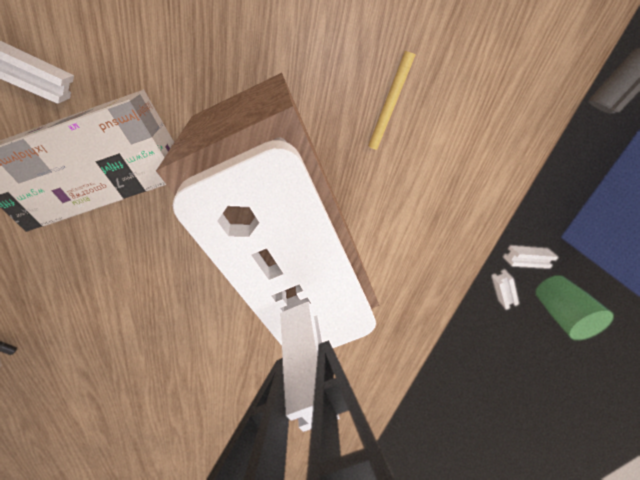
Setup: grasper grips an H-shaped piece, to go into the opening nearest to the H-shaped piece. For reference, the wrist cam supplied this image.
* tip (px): [300, 316]
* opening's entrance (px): [291, 299]
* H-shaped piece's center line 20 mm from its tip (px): [306, 363]
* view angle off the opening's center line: 46°
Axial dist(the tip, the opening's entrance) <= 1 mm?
no
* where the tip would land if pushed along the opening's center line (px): [297, 293]
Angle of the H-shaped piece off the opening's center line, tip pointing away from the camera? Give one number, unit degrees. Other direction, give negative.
0
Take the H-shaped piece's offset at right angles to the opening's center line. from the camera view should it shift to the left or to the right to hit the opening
to the left
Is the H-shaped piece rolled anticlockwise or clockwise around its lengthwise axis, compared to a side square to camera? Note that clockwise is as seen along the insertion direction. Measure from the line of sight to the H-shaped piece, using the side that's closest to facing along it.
anticlockwise
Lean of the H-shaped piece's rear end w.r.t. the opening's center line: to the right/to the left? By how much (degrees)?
0°
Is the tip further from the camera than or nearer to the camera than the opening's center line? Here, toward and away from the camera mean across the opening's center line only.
nearer
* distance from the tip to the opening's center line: 4.2 mm
